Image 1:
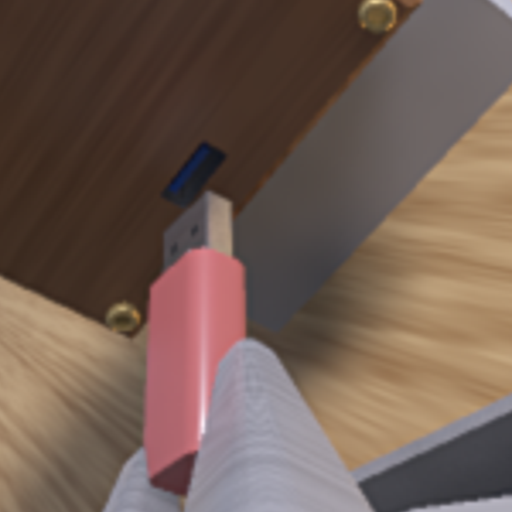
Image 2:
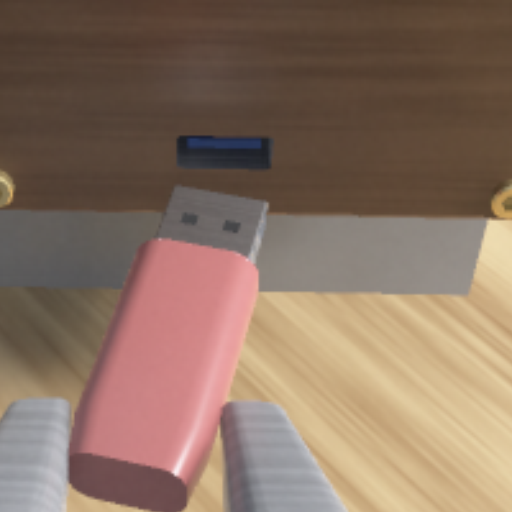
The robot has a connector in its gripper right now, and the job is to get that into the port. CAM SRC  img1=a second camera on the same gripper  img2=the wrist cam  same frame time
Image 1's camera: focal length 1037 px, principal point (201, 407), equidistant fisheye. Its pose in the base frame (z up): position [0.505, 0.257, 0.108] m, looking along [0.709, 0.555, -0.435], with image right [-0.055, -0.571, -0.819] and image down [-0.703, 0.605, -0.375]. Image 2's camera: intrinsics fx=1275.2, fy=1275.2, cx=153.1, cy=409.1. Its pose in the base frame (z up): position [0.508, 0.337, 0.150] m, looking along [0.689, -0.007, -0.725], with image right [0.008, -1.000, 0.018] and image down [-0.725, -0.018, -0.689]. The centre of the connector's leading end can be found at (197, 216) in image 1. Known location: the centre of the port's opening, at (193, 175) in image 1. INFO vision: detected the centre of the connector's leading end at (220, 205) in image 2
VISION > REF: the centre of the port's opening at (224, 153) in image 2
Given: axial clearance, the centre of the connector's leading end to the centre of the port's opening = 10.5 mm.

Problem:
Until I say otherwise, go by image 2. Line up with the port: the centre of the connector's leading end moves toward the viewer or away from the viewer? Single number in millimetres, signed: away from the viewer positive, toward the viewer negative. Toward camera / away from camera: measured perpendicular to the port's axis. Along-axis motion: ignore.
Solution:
-0.5
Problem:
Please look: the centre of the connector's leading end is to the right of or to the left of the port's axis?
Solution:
Left
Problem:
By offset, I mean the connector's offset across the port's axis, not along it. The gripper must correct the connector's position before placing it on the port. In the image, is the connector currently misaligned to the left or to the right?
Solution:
To the left
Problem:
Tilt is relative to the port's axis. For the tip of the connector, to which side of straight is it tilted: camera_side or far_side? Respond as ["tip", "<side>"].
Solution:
["tip", "camera_side"]
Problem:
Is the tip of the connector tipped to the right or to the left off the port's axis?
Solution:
Right
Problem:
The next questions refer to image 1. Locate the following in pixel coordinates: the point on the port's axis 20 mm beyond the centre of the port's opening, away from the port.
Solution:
(200, 247)
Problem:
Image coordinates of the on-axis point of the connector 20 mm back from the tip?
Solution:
(195, 322)
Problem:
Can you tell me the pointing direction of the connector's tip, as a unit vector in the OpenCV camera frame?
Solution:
[0.01, -0.86, 0.50]
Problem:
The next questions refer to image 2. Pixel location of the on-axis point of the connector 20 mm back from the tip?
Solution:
(181, 319)
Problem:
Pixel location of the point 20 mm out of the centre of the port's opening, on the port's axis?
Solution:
(229, 250)
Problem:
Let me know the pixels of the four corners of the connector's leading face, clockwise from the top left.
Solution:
(174, 183), (268, 200), (265, 226), (174, 209)
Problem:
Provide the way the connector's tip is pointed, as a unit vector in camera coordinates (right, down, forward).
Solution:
[0.26, -0.76, 0.59]
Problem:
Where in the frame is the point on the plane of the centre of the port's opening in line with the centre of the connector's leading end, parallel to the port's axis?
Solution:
(218, 156)
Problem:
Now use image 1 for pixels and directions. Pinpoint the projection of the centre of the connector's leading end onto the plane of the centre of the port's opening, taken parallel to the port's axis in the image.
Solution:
(193, 180)
